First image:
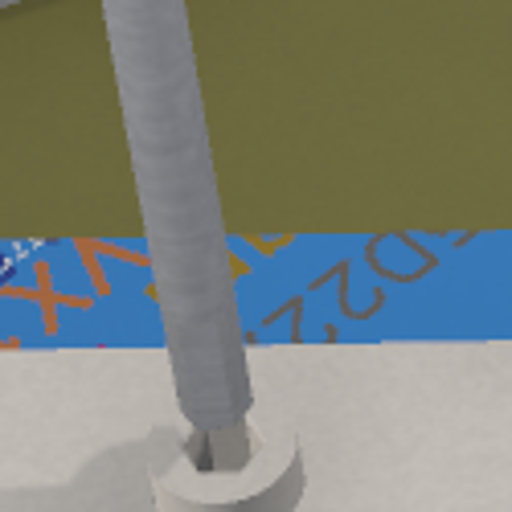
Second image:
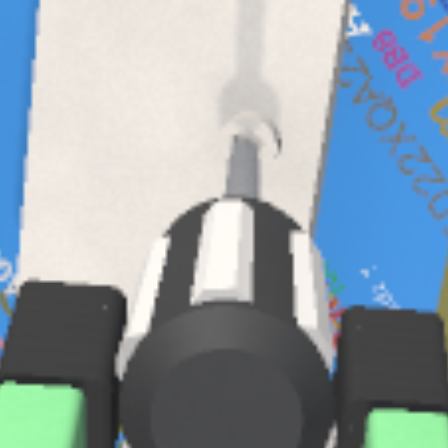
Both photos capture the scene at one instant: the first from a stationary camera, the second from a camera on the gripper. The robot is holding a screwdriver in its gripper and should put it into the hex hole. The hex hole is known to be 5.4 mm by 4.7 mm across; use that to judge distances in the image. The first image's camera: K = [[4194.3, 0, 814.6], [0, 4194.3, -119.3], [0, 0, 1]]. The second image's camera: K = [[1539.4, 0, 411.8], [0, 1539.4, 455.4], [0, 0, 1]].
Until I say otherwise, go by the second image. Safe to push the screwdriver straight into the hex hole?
Not yet. Tilt the screwdriver's back end 8° left, pivoting on its leading end. Twist it 4° clockwise, as seen from its back end. Then push it straight in.
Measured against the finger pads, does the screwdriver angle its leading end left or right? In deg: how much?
0°
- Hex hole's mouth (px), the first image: (222, 442)
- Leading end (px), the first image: (217, 409)
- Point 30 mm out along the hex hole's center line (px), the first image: (172, 146)
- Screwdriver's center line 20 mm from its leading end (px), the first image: (176, 184)
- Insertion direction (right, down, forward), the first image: [0.00, 0.71, 0.71]
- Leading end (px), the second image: (244, 151)
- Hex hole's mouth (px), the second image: (246, 147)
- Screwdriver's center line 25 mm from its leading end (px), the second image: (242, 182)
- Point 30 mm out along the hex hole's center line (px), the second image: (216, 187)
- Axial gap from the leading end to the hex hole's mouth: 3 mm
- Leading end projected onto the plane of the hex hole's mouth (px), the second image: (247, 147)
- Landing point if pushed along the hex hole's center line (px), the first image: (222, 440)
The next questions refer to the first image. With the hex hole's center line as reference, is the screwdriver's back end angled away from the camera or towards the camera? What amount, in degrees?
8° away
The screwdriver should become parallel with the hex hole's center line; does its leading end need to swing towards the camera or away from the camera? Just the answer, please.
Away
